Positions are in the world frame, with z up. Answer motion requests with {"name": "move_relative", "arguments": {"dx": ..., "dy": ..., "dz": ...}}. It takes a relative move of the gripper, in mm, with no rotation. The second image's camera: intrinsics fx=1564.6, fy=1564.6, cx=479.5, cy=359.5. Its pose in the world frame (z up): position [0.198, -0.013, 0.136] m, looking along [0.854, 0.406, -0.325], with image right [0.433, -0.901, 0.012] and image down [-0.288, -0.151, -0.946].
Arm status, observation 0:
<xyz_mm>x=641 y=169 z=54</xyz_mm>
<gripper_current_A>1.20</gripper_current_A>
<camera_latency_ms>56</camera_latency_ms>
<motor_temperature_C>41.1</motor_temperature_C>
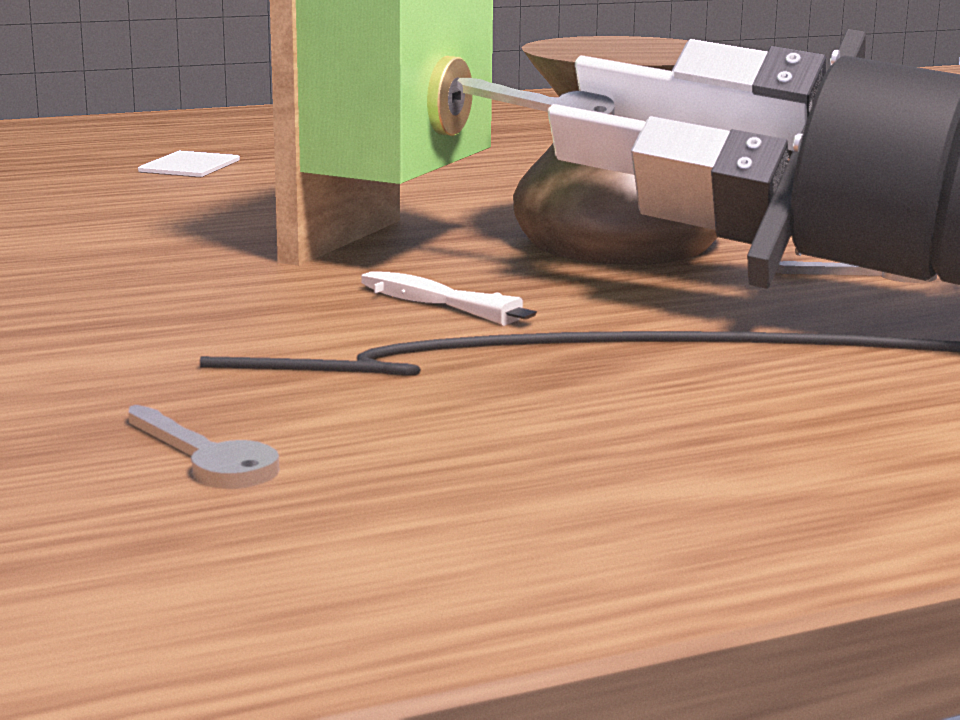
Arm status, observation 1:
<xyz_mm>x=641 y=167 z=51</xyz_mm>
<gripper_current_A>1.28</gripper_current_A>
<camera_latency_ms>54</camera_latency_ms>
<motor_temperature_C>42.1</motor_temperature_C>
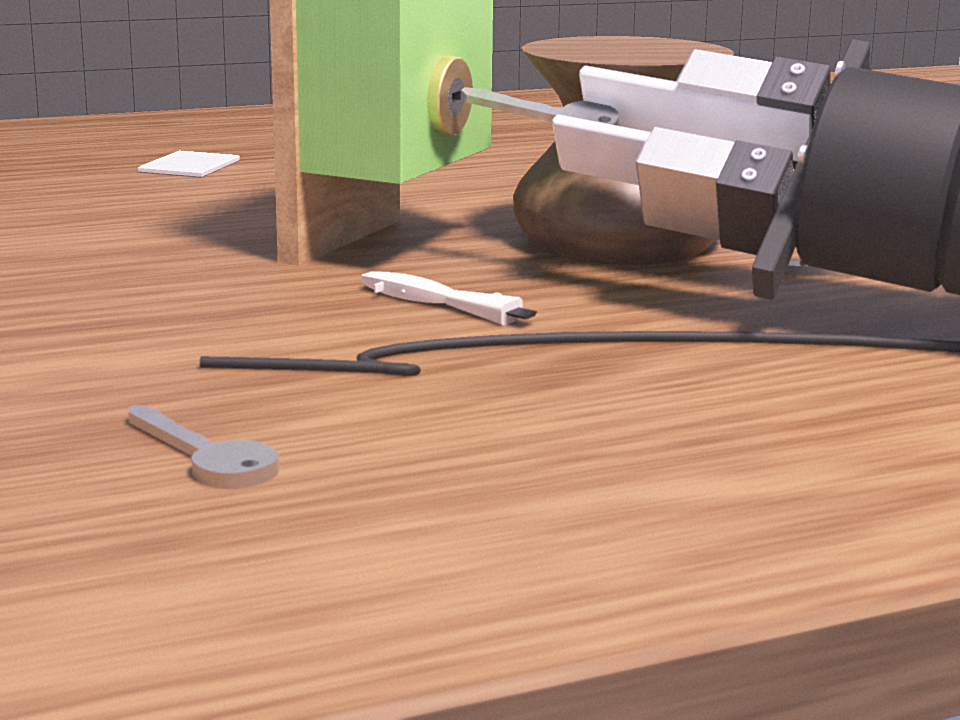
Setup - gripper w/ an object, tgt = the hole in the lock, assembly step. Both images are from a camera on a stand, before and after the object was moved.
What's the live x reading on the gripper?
641 mm
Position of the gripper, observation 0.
x=641 y=169 z=54
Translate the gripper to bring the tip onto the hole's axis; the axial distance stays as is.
{"name": "move_relative", "arguments": {"dx": 2, "dy": 0, "dz": -2}}
